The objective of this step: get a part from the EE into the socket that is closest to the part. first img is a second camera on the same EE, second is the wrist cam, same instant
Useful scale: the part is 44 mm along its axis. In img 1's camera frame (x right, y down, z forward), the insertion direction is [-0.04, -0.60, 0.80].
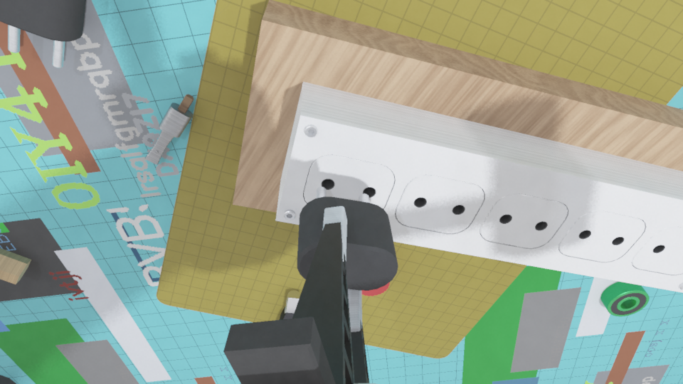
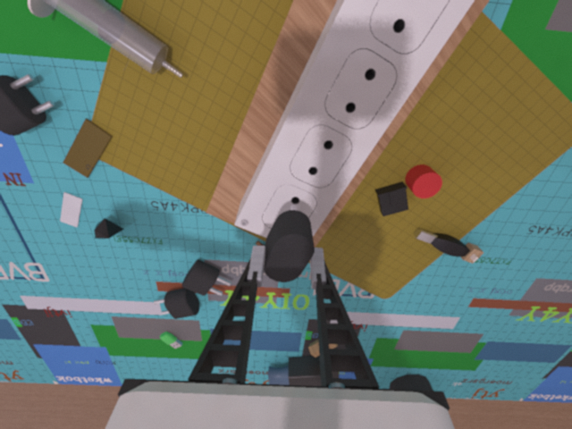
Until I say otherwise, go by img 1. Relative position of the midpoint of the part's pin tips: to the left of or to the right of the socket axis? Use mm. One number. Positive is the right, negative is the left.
-2.9
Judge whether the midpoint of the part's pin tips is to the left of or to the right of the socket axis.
left
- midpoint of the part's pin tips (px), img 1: (342, 193)
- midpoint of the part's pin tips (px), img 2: (287, 218)
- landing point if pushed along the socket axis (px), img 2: (287, 214)
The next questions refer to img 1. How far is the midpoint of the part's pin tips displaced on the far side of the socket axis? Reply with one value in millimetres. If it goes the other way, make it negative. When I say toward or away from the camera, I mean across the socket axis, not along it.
-0.7
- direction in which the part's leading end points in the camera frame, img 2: [-0.01, -0.53, 0.85]
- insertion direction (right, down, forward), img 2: [0.00, -0.53, 0.85]
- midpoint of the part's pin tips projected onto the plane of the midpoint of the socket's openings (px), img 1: (342, 187)
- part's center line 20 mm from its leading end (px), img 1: (344, 224)
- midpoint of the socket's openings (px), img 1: (348, 188)
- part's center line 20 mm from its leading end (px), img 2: (287, 235)
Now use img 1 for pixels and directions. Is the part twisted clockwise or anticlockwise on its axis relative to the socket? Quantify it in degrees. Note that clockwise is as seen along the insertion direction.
anticlockwise, 2°
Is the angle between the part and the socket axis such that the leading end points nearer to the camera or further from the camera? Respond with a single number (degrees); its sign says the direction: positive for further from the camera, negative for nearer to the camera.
0
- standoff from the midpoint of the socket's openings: 4.6 mm
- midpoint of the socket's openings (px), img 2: (289, 211)
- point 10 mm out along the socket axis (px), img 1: (350, 202)
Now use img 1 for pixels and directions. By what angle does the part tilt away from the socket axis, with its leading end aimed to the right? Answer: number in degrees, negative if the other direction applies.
0
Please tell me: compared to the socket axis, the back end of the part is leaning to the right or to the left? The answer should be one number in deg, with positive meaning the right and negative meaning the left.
0
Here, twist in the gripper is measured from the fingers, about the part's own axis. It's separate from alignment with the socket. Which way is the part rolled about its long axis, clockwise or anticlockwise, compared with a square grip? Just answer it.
clockwise
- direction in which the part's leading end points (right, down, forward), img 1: [-0.04, -0.60, 0.80]
